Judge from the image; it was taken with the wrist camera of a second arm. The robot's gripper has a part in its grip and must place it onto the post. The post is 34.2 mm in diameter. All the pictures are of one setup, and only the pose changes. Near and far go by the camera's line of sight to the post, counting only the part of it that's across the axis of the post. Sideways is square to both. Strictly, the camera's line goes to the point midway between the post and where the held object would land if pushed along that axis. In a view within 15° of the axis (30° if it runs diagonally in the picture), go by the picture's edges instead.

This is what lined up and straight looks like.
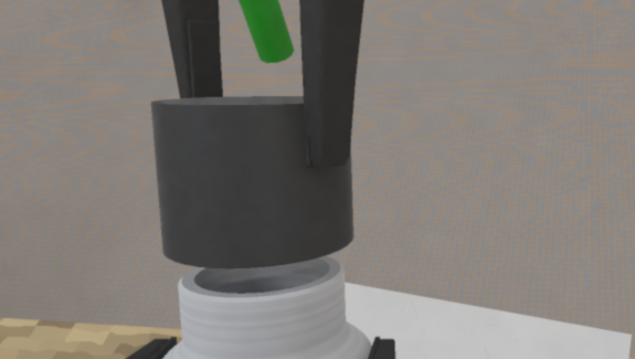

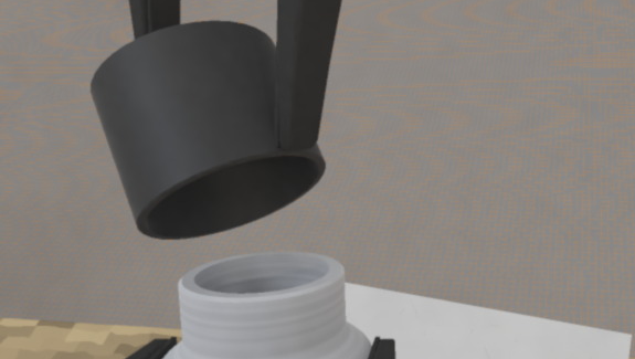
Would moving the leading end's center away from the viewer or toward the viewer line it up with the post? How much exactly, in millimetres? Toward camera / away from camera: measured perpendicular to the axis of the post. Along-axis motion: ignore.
away, 1.7 mm
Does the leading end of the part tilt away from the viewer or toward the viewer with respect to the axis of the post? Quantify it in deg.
toward, 31°
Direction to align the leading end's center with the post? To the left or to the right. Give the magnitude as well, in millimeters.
right, 4.5 mm
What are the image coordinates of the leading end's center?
[237, 198]
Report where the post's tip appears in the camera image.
[263, 271]
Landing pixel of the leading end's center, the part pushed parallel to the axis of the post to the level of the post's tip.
[242, 276]

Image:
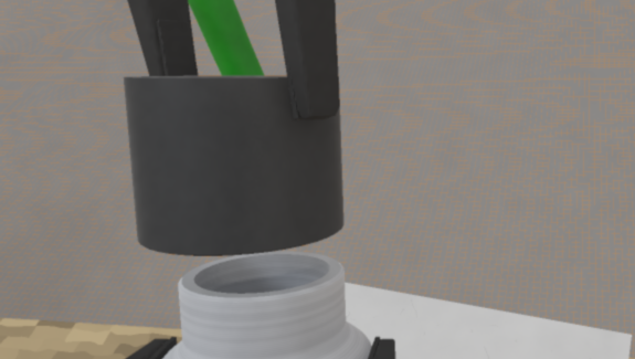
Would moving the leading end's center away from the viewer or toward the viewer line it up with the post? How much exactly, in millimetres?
away, 8.1 mm
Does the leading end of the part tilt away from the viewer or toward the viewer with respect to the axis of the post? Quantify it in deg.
0°
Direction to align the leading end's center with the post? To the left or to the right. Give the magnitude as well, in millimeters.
right, 3.1 mm
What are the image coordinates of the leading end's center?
[245, 229]
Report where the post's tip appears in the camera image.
[263, 271]
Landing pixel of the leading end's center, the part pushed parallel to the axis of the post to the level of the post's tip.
[249, 284]

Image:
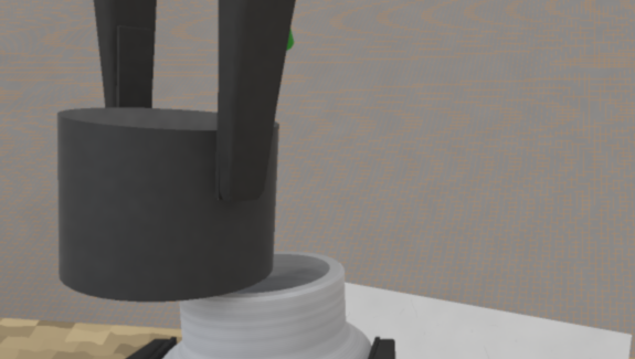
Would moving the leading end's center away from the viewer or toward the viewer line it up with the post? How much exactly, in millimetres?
away, 3.2 mm
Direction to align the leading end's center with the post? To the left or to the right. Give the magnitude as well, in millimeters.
right, 17.7 mm
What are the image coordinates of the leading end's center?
[172, 268]
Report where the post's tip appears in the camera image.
[263, 271]
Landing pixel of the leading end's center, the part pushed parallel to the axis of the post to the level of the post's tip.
[173, 286]

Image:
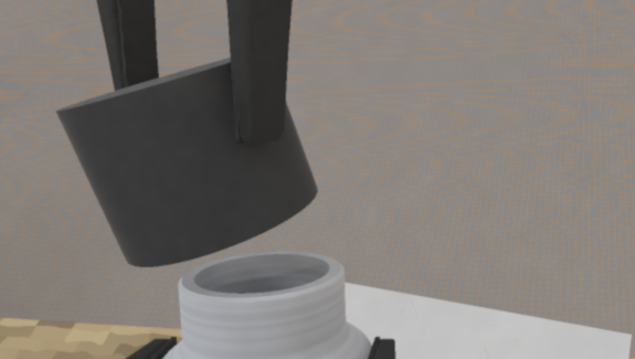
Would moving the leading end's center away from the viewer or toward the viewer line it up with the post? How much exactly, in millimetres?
away, 4.0 mm
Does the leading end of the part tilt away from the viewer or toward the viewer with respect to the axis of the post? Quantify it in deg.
away, 2°
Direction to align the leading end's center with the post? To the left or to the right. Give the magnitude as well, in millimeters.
right, 6.9 mm
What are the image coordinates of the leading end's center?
[226, 221]
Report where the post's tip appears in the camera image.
[263, 271]
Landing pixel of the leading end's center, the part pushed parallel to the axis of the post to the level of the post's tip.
[230, 280]

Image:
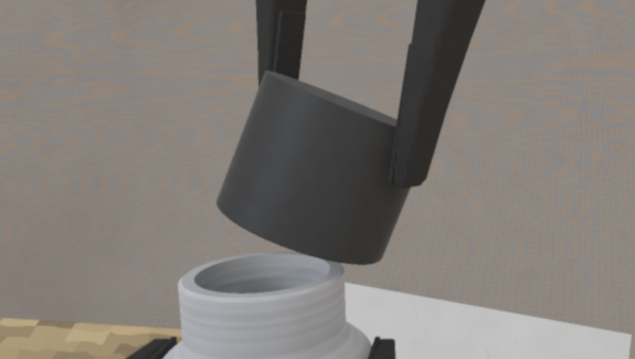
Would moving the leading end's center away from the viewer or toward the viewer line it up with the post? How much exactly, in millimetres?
toward, 6.5 mm
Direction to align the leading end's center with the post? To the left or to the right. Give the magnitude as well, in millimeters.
left, 8.6 mm
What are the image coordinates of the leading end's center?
[302, 228]
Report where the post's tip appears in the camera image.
[263, 271]
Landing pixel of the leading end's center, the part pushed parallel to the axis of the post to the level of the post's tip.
[303, 260]

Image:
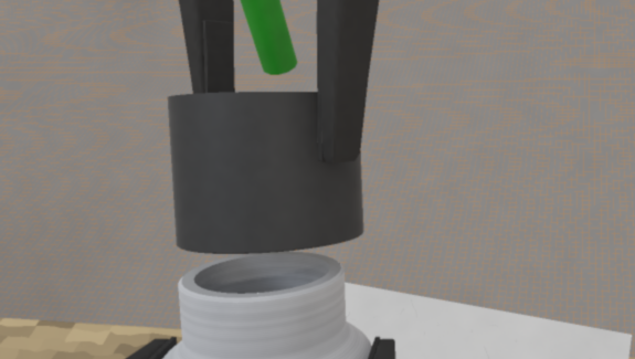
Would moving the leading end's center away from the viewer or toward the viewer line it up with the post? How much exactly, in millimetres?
toward, 1.4 mm
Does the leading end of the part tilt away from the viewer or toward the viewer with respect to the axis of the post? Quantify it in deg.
toward, 5°
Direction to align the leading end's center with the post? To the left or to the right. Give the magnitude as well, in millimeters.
left, 2.4 mm
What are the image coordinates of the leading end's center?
[273, 237]
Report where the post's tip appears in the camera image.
[263, 271]
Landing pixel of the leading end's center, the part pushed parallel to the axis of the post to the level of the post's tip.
[275, 269]

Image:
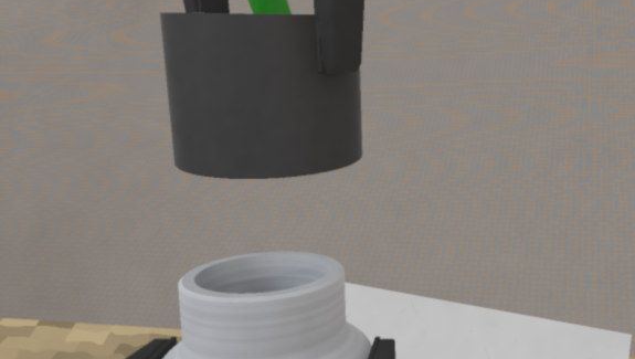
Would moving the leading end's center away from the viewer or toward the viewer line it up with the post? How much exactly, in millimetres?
toward, 3.8 mm
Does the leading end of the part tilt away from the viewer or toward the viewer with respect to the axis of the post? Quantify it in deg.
away, 4°
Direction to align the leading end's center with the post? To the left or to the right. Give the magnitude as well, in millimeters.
left, 2.9 mm
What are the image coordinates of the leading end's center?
[272, 158]
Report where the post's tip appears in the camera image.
[263, 271]
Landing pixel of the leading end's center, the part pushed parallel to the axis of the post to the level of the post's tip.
[277, 265]
